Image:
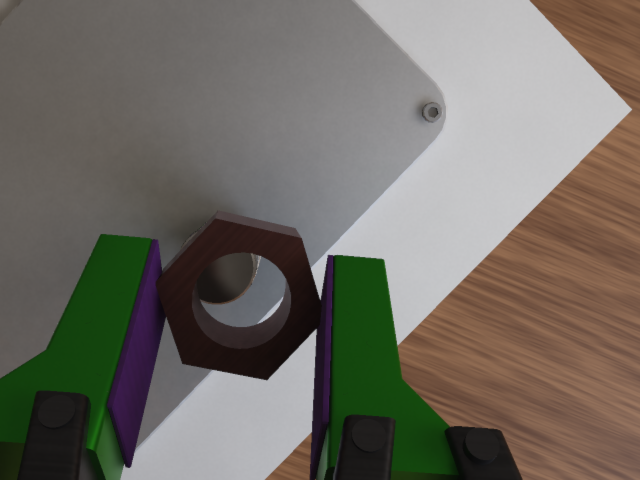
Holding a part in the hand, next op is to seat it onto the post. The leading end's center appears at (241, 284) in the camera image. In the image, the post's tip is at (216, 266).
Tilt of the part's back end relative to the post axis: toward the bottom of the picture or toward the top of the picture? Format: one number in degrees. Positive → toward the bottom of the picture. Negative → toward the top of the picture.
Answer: 0
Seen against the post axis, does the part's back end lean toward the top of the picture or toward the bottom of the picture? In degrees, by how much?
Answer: 0 deg
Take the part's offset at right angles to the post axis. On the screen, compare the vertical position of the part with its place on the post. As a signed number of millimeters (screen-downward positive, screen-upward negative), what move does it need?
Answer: -2.7 mm
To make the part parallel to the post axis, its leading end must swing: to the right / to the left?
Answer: Right
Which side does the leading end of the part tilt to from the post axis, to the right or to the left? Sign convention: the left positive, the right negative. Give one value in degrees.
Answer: +5
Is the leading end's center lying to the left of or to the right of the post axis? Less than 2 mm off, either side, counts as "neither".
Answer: Right
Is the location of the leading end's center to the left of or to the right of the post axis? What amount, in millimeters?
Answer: 5.2 mm right
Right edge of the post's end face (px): (253, 266)
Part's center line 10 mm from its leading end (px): (241, 296)
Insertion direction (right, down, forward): [-0.03, -0.14, 0.99]
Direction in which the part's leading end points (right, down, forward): [-0.12, -0.14, 0.98]
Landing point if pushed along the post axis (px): (243, 280)
